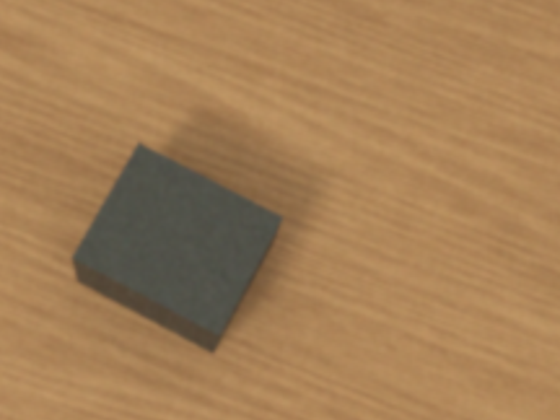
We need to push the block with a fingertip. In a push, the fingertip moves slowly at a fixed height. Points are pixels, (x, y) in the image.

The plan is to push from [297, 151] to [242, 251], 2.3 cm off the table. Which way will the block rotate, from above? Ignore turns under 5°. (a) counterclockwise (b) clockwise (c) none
b
